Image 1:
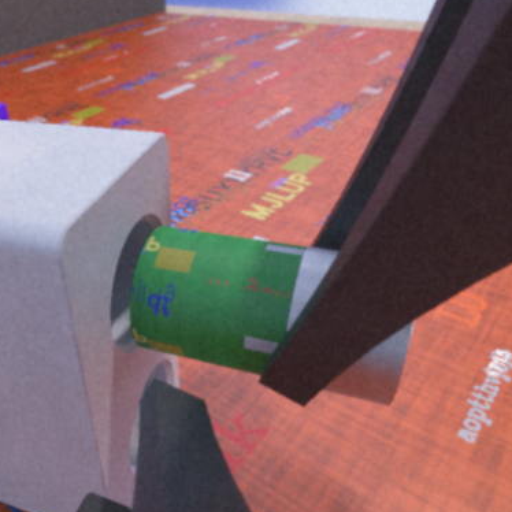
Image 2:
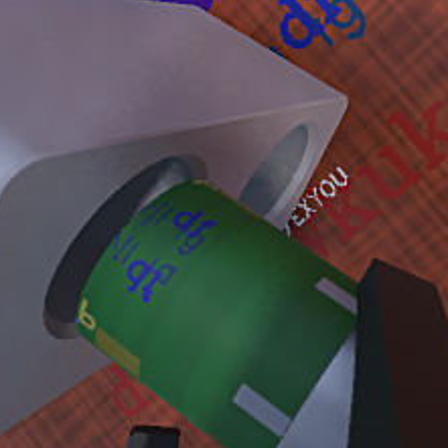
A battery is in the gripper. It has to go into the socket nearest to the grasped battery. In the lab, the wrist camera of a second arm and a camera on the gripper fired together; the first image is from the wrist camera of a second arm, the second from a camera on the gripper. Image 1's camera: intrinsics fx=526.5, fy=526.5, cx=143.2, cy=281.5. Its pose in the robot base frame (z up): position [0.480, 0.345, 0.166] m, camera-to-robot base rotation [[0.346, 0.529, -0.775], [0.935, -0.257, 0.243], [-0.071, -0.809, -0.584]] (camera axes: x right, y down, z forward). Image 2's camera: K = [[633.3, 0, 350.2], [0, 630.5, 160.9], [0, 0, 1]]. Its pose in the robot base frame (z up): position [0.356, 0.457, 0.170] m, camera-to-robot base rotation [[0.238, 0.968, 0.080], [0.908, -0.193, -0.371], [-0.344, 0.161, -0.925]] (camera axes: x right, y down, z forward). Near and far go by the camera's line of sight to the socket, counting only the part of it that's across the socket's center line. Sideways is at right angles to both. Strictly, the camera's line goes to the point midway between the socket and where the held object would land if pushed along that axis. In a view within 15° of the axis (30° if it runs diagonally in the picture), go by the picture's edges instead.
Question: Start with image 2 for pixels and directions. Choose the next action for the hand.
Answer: It's lined up and straight, so push it straight in.
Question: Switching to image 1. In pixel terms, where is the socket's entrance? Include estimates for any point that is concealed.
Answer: [141, 284]
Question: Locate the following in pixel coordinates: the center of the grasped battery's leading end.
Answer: [153, 286]
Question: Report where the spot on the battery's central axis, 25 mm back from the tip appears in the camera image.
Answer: [246, 304]
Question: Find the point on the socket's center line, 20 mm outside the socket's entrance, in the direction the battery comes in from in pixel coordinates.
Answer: [213, 298]
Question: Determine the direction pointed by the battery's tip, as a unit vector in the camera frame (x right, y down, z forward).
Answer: [-0.92, -0.17, 0.35]
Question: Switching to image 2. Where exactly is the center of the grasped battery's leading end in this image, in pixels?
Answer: [150, 257]
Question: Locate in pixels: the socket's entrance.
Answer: [135, 246]
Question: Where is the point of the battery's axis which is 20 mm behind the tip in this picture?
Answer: [241, 323]
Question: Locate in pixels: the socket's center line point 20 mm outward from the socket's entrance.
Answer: [224, 311]
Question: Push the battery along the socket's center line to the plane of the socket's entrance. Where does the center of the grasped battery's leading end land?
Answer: [135, 246]
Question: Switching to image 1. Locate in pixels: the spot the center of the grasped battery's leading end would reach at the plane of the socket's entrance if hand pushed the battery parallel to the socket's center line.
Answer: [141, 284]
